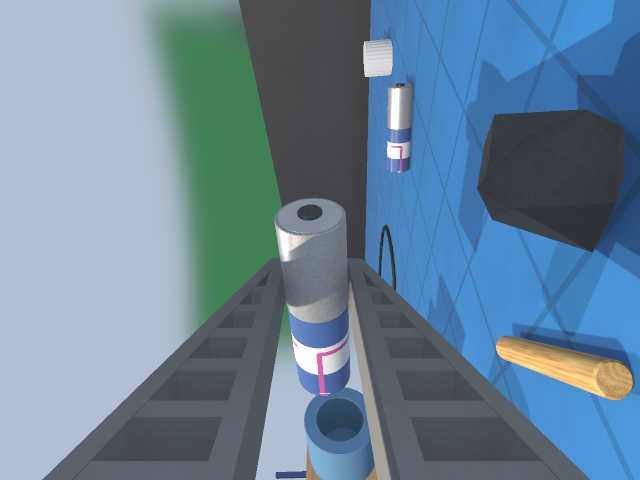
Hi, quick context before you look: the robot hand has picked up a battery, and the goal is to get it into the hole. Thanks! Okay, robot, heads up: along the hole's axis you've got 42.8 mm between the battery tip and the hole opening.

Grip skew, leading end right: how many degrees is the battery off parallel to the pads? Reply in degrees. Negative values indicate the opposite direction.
+4
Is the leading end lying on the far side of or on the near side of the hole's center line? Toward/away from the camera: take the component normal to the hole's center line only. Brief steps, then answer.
Leading end at (324, 373), hole at (339, 418)
Gap along the axis ≈ 42.8 mm
Pushed straight in, it lands at (331, 437)
Its miss has a component of 18.2 px to the near side
Scale that way ≈ 2.27 px/mm
Offset = 18.2 / 2.27 = 8.0 mm
Answer: Near side
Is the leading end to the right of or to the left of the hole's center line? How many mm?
4.3 mm left
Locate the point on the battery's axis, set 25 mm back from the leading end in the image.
(319, 323)
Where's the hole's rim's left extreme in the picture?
(316, 420)
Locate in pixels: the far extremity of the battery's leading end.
(322, 352)
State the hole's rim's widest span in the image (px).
47
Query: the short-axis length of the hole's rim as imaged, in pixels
44
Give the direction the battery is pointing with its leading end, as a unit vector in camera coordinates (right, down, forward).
[0.07, 0.81, 0.58]
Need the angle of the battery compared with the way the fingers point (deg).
72
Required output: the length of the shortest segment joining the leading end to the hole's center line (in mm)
9.1
